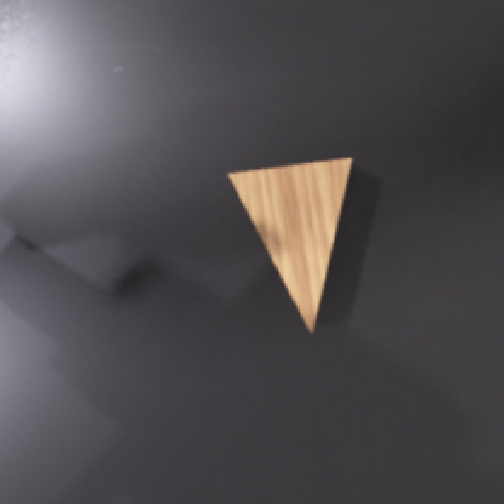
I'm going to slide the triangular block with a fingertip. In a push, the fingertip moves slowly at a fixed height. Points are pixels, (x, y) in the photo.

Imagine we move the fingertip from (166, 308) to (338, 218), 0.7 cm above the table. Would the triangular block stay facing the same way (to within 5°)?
No.
